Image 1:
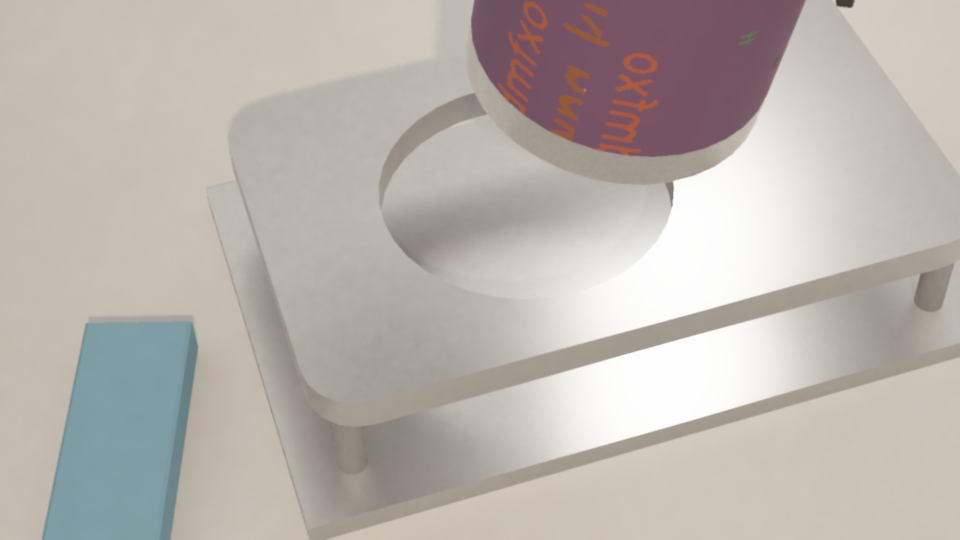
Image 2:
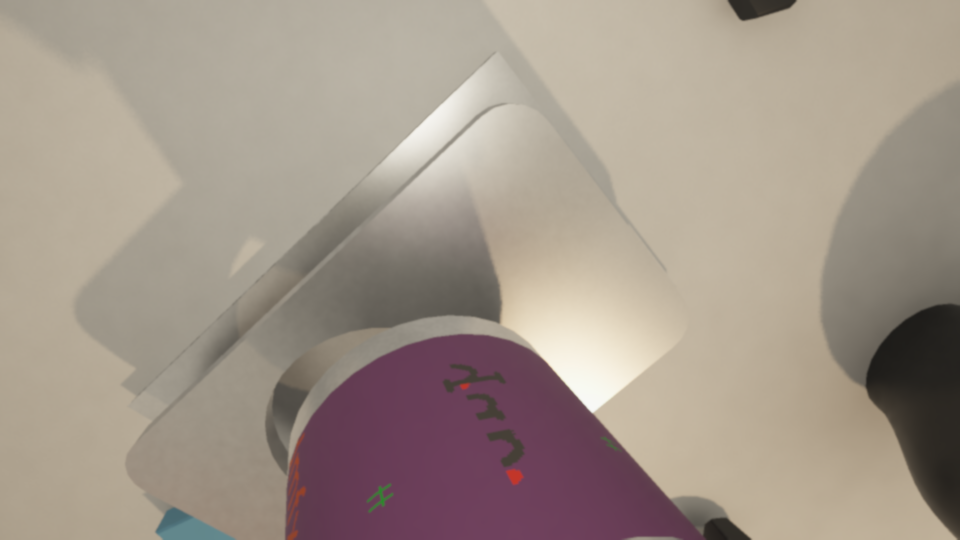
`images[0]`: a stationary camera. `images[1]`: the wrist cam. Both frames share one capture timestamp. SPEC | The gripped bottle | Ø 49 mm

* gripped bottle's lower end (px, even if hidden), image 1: (611, 77)
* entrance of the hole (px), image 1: (526, 185)
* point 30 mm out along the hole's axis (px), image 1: (525, 51)
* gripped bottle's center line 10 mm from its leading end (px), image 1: (624, 33)
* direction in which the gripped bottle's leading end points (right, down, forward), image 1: [-0.14, 0.59, 0.79]
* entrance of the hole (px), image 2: (383, 426)
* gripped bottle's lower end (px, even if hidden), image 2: (431, 430)
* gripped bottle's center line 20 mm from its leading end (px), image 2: (464, 517)
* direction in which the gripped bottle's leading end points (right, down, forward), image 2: [-0.34, -0.35, 0.87]
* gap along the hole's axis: 18.0 mm
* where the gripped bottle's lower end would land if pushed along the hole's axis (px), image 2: (426, 376)
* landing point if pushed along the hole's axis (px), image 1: (608, 154)
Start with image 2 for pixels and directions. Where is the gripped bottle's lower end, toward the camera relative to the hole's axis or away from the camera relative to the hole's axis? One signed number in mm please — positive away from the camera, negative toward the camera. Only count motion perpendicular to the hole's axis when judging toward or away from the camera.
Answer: -12.6
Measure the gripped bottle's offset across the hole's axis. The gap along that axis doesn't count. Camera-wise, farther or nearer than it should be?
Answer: Nearer
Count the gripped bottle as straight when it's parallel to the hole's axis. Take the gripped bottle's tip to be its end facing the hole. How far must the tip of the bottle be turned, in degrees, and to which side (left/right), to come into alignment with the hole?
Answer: 10 degrees, right
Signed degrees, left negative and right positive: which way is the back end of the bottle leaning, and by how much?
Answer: +10°
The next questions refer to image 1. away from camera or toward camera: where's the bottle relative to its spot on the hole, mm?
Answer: away from camera, 7.7 mm
